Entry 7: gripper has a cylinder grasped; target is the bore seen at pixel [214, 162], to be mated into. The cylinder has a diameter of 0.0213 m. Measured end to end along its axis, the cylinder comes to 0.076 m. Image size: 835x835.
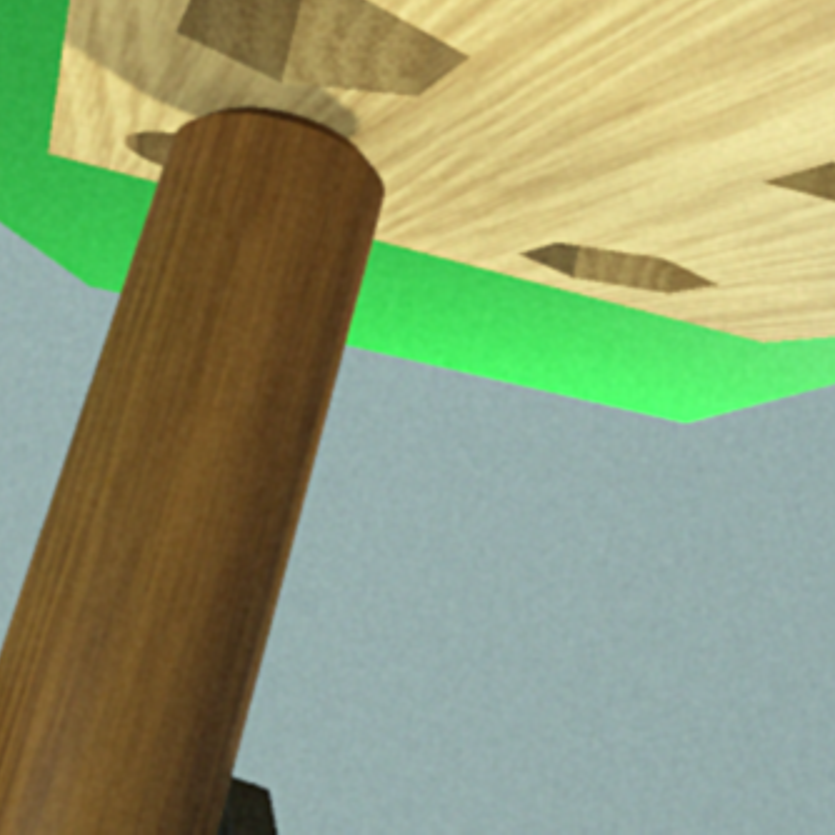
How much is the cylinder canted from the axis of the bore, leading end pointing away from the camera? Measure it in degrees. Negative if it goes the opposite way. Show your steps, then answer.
If it were straight, the cylinder would be seen about 76° from end-on
It's seen about 64° from end-on
Its back end leans 76 - 64 = 12° nearer to the camera, so its leading end points further from the camera
Final answer: 12
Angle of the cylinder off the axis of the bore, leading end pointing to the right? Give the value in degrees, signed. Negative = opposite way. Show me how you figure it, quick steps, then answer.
Leading end at (281, 153)
50 mm back along its center line: (128, 664)
If it were straight, that would be at (158, 666)
The difference has a component of 32.1 px to the left
At about 11.4 px/mm, that's 32.1 / 11.4 = 2.8 mm
Its back end leans asin(2.8 / 50) = 3° that way, so its leading end points to the right
Final answer: 3
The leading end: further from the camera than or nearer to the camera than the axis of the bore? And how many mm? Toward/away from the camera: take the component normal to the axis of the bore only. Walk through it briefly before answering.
Leading end at (281, 153), bore at (214, 162)
Gap along the axis ≈ 2.0 mm
Pushed straight in, it lands at (286, 133)
Its miss has a component of 44.2 px nearer to the camera
Scale that way ≈ 2.26 px/mm
Offset = 44.2 / 2.26 = 19.6 mm
Final answer: Nearer, 19.6 mm
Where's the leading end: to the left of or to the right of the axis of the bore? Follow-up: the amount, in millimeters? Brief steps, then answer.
Leading end at (281, 153), bore at (214, 162)
Gap along the axis ≈ 2.0 mm
Pushed straight in, it lands at (286, 133)
Its miss has a component of 62.3 px to the right
Scale that way ≈ 9.46 px/mm
Offset = 62.3 / 9.46 = 6.6 mm
Final answer: Right, 6.6 mm
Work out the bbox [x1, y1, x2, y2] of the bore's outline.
[123, 131, 307, 191]
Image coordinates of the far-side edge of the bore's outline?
(212, 182)
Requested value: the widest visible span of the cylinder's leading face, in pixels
177 px
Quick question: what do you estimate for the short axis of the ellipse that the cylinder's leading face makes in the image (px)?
78 px
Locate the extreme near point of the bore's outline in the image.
(217, 140)
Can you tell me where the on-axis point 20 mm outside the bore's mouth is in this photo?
(172, 332)
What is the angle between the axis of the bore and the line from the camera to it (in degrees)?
77°
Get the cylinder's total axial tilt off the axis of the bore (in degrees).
13°
